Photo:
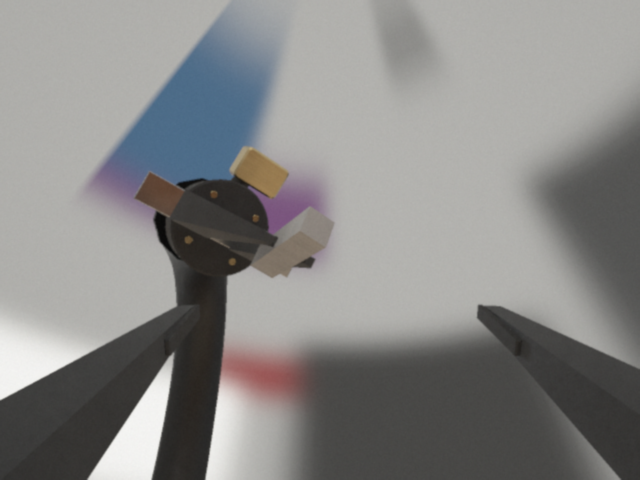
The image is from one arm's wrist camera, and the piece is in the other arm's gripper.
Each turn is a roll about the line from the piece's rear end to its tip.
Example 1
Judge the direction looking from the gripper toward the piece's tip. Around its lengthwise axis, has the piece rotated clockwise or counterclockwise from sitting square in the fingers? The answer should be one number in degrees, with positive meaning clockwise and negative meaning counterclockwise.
-6
